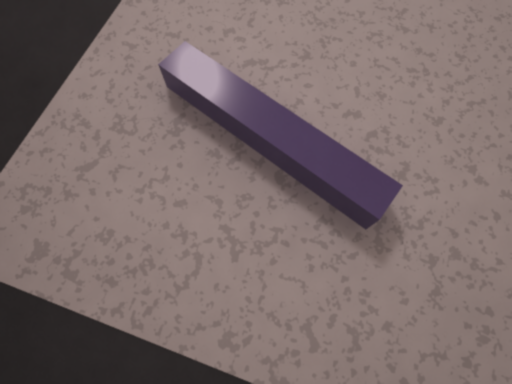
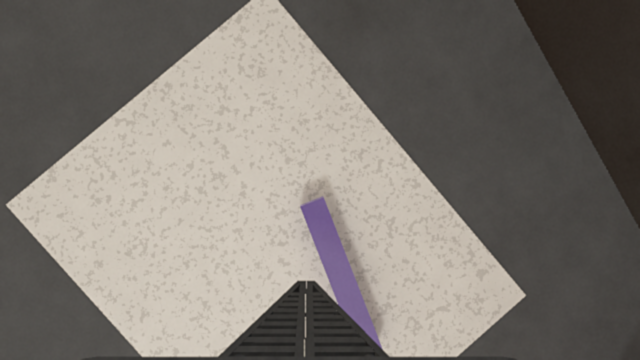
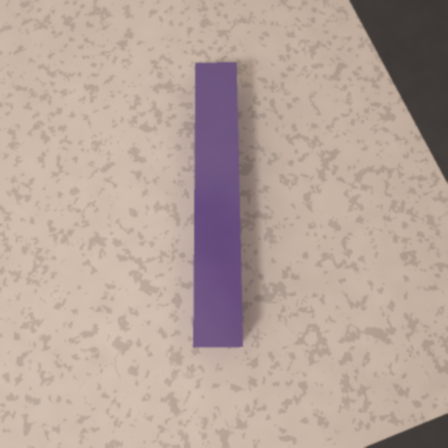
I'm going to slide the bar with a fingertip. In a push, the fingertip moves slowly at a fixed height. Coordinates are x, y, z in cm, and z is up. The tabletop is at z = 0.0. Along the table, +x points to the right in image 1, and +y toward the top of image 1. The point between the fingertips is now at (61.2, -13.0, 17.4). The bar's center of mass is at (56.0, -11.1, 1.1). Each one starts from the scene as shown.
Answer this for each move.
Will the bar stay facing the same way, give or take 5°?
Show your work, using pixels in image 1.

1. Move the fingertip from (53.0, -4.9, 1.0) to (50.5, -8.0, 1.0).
Center of mass: (270, 130)
Path: (227, 55) to (188, 91)
Looking along the push, its line passes 6.2 cm right of the center of mass.
Pushing on the right turns it counterclockwise.
Answer: No

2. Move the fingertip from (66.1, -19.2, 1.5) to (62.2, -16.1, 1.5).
Center of mass: (270, 130)
Path: (459, 256) to (381, 202)
The line of the push goes through the center of mass.
That leaves almost no lever to turn it.
Answer: Yes

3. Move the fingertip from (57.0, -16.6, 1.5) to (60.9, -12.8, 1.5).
Center of mass: (270, 130)
Path: (290, 210) to (351, 151)
Looking along the push, its line passes 4.6 cm right of the center of mass.
Pushing on the right turns it counterclockwise.
Answer: No

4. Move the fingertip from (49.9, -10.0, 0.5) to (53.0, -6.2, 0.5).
Center of mass: (270, 130)
Path: (179, 120) to (226, 75)
Looking along the push, its line passes 5.4 cm left of the center of mass.
Pushing on the left turns it clockwise.
Answer: No

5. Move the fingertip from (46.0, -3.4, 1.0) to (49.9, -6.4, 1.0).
Center of mass: (270, 130)
Path: (131, 38) to (182, 72)
The line of the push goes through the center of mass.
That leaves almost no lever to turn it.
Answer: Yes
